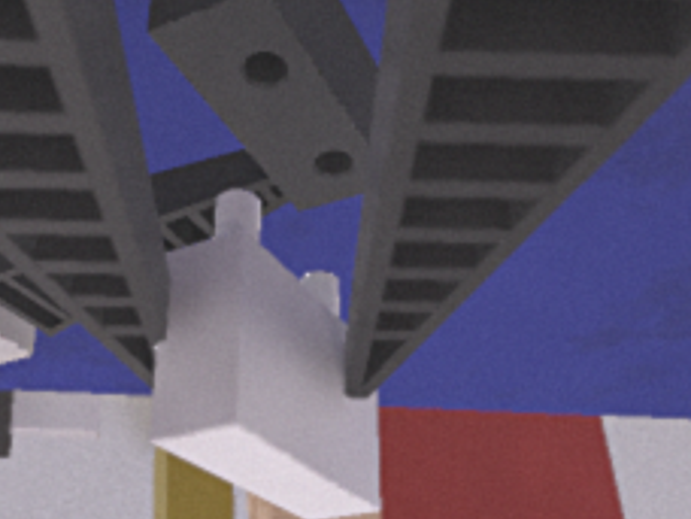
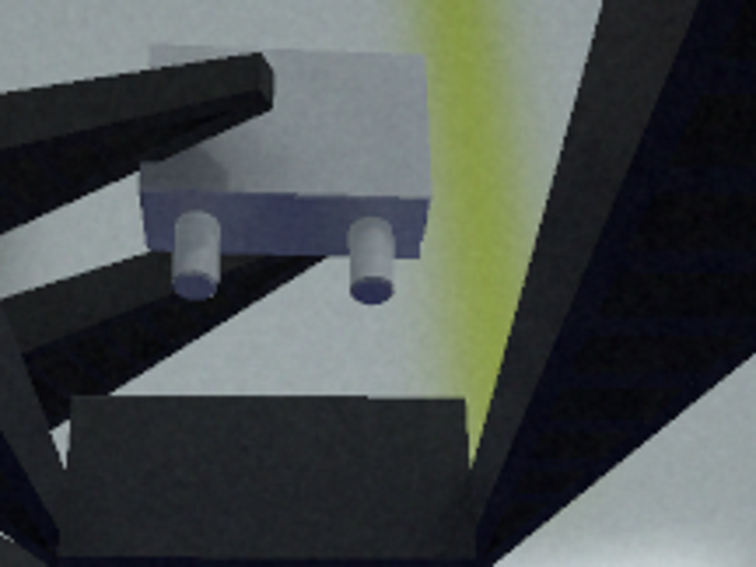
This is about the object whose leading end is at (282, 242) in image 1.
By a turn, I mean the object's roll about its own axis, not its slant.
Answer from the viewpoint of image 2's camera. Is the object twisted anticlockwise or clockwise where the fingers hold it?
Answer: Clockwise
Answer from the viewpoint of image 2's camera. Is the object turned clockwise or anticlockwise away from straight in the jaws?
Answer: Clockwise
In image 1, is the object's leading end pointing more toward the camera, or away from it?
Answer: Away
